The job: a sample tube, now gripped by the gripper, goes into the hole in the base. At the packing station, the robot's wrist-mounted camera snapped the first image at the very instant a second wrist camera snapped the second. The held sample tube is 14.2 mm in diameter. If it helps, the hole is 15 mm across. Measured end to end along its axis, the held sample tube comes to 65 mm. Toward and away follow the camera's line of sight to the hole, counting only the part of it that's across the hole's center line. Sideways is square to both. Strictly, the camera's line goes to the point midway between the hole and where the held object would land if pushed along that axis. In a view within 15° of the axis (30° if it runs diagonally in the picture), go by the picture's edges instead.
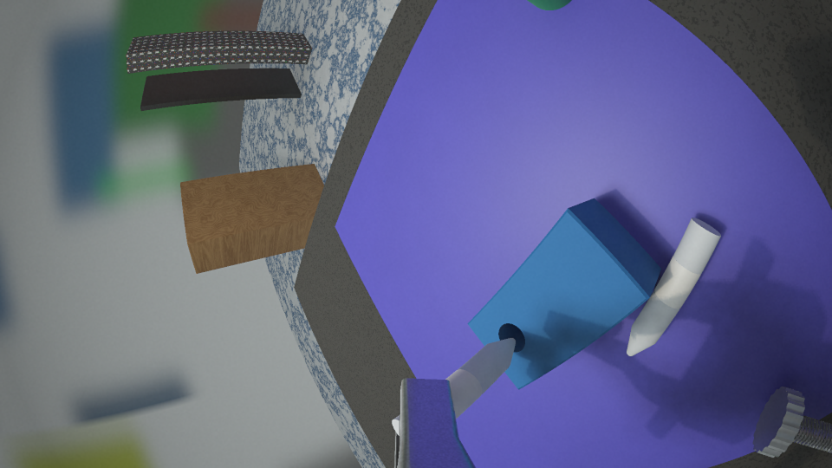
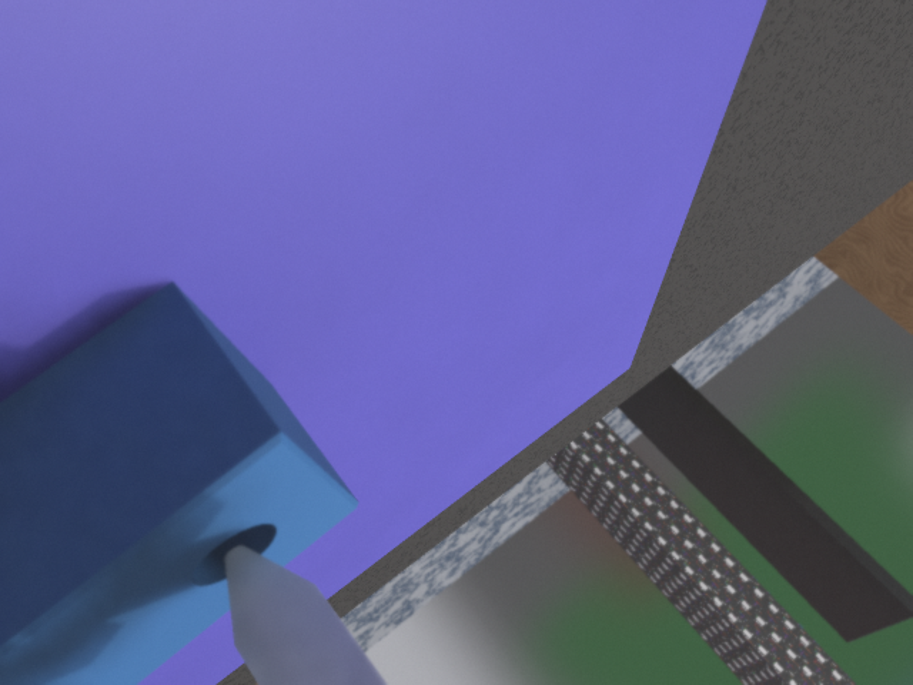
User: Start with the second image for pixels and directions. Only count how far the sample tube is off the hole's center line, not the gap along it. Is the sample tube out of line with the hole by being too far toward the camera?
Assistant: Yes

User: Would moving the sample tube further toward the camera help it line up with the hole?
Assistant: No

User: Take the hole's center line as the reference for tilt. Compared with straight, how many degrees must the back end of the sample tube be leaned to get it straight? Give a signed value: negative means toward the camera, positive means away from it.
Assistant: +6°

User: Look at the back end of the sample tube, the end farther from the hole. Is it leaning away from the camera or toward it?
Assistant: Toward it
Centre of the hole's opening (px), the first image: (511, 338)
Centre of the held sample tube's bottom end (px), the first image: (512, 341)
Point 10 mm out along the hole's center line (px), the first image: (498, 347)
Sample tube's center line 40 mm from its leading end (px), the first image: (455, 394)
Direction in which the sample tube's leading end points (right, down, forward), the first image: [0.72, -0.28, 0.63]
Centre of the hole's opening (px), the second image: (235, 555)
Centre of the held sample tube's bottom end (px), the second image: (235, 553)
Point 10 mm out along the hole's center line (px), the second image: (267, 606)
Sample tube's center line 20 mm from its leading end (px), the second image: (303, 655)
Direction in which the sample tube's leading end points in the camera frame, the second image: [-0.63, -0.61, 0.48]
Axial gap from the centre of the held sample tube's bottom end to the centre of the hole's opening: 0.3 mm
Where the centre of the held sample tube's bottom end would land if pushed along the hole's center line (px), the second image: (233, 552)
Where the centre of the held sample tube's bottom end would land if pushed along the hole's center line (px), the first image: (512, 340)
